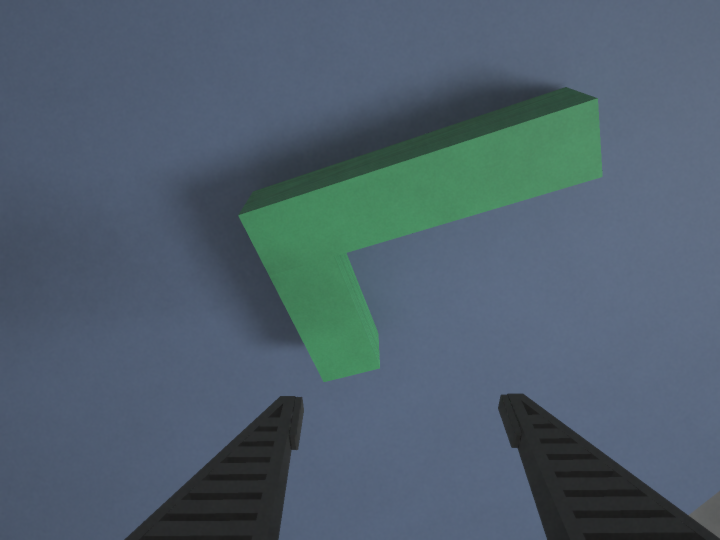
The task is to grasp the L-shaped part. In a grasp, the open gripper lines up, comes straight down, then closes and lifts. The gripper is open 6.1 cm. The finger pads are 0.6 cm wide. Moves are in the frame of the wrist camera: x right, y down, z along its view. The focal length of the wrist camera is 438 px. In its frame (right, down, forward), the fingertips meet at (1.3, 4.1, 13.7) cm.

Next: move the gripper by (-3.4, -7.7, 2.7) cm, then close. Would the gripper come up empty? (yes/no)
yes

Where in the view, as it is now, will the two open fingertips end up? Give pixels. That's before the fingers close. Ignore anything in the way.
(221, 174) and (384, 171)
